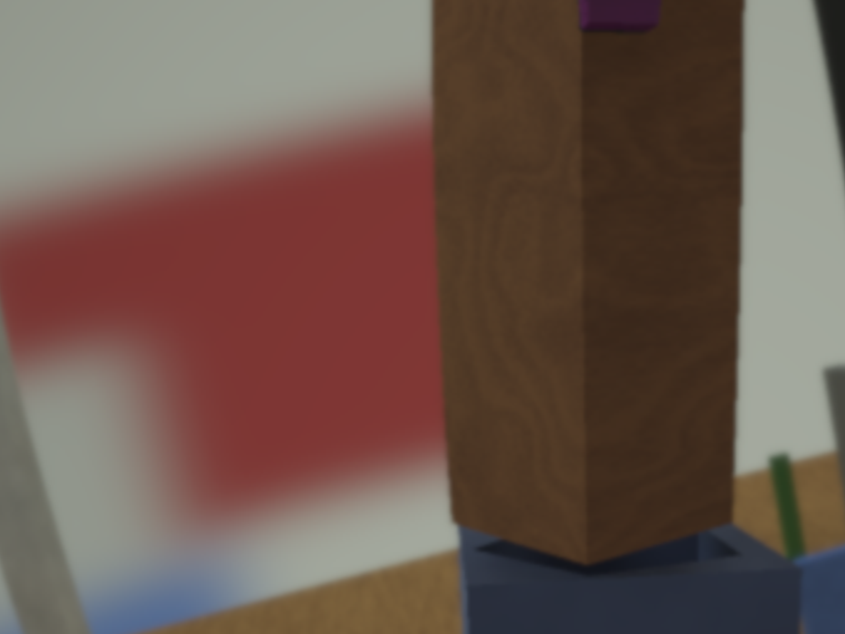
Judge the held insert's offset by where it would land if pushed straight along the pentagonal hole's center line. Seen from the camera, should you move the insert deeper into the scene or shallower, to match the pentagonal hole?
Deeper

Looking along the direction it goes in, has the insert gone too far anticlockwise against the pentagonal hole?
Yes

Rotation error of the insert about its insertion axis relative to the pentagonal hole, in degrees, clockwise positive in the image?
-6.7

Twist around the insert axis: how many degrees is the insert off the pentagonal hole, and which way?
6.7°, counterclockwise

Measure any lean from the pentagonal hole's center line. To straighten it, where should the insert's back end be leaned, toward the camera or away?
It should be leaned away from the camera.

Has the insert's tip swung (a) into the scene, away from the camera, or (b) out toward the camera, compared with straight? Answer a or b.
a

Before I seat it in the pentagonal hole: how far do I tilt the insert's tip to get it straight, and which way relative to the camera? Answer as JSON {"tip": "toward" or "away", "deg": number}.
{"tip": "toward", "deg": 10.6}

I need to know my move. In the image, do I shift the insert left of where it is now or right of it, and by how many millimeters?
Right of it, 3 mm

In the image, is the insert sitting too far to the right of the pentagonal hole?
No
